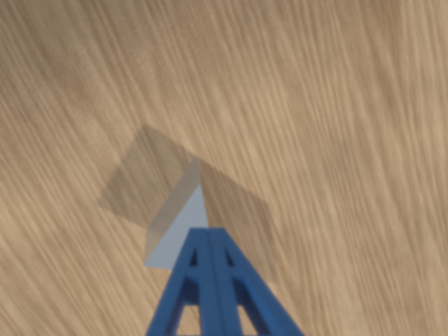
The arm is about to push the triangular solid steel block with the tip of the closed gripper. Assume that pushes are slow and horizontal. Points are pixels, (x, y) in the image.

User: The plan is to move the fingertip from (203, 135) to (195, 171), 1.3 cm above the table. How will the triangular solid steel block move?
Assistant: It slides along with almost no turn.
